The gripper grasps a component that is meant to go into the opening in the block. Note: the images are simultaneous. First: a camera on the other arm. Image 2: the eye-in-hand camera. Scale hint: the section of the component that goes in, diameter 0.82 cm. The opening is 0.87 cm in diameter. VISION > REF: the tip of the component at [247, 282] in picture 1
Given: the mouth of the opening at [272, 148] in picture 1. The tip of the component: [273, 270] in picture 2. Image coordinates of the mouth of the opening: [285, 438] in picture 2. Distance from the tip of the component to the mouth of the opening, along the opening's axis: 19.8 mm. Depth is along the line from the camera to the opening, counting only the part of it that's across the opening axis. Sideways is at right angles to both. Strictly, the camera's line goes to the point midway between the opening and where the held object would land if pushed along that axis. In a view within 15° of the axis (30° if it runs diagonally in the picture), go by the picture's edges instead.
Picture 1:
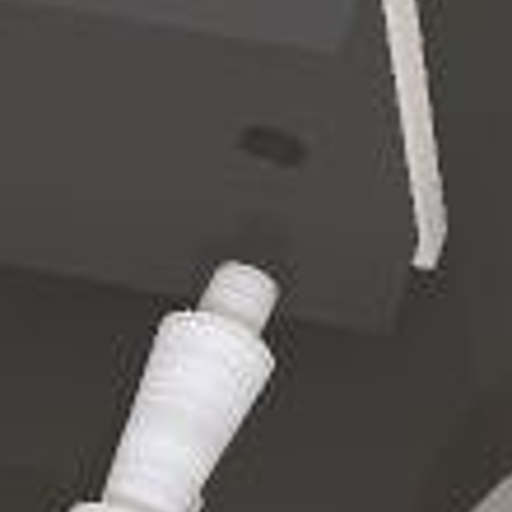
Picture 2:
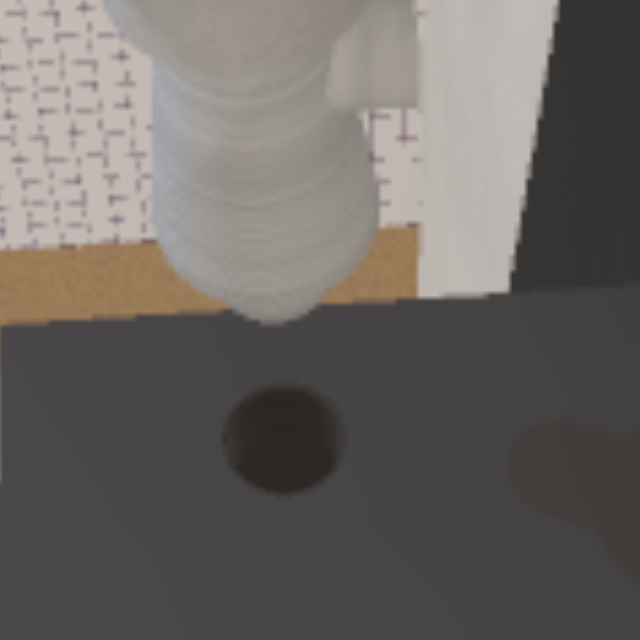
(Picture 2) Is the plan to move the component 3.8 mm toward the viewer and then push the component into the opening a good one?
Not yet. Swing the component's rear end 2° away from the viewer, pivoting on its tip. Then make that move, and guide it straight in.
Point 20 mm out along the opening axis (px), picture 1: [217, 279]
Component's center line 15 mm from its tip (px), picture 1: [197, 388]
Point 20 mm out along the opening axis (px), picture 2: [278, 318]
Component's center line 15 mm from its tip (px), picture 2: [260, 156]
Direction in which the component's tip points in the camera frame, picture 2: [0.02, 0.41, 0.91]
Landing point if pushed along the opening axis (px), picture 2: [281, 394]
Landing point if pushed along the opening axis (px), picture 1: [299, 152]
